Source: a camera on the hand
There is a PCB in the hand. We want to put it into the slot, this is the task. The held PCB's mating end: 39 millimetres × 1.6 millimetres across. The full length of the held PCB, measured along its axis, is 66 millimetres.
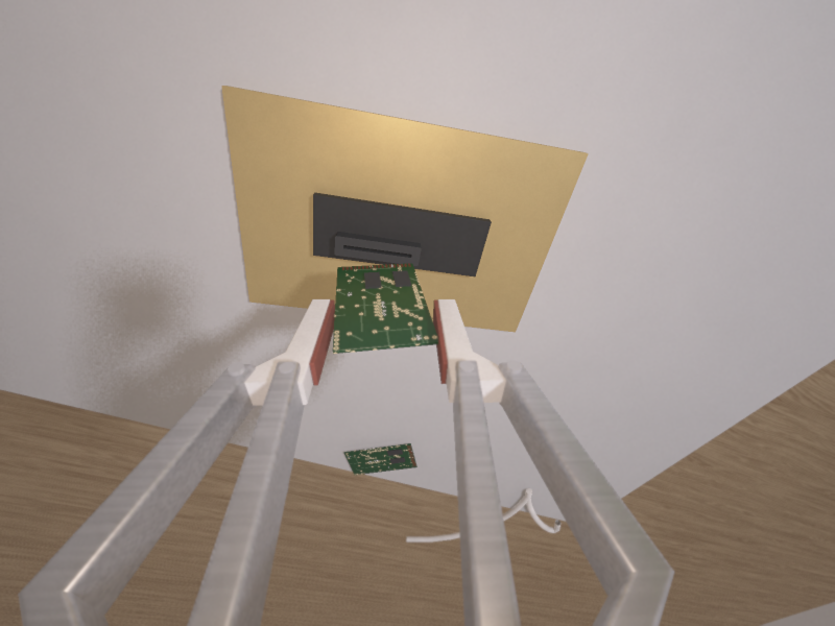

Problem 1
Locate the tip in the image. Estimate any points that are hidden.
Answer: (375, 266)
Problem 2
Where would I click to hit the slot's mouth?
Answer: (377, 251)
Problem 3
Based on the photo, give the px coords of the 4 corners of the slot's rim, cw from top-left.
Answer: (343, 245), (411, 254), (411, 257), (343, 248)
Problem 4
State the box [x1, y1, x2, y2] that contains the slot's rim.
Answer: [343, 245, 411, 257]
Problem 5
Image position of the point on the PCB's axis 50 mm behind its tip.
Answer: (383, 322)
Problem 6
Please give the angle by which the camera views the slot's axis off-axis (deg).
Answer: 24°
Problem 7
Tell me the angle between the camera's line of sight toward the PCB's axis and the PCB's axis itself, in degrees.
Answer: 27°
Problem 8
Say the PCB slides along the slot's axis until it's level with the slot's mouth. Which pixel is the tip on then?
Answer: (378, 248)
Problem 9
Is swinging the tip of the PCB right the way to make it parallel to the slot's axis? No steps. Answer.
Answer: Yes
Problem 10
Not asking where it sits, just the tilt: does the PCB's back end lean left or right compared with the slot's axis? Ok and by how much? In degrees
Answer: Right, 7°
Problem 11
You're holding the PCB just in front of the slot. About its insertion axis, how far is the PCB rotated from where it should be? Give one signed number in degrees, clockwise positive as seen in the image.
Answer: -8°
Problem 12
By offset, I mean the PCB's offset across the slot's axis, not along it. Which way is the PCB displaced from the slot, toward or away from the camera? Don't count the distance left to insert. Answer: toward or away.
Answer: toward
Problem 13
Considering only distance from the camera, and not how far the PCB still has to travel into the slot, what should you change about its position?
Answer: Move it farther from the camera
